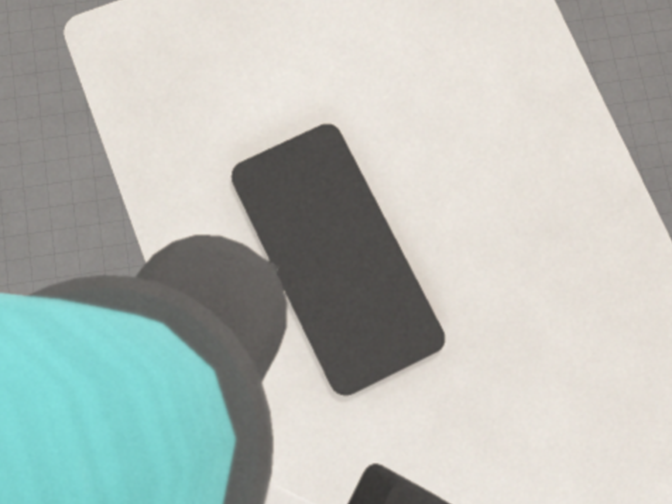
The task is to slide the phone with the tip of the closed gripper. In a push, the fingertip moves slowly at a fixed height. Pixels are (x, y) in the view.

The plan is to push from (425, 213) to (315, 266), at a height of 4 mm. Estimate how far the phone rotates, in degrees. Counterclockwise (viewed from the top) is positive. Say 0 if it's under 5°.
0
